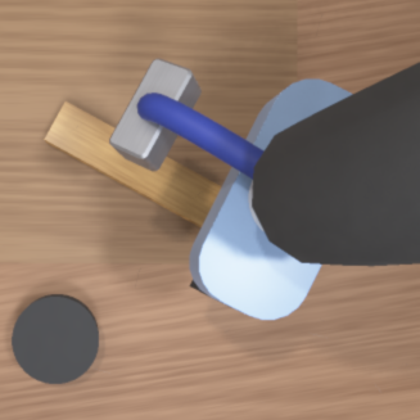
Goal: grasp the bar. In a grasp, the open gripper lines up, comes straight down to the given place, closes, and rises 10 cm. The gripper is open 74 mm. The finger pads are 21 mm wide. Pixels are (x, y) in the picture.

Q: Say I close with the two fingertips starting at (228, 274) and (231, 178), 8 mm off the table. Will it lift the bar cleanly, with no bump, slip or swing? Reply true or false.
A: false
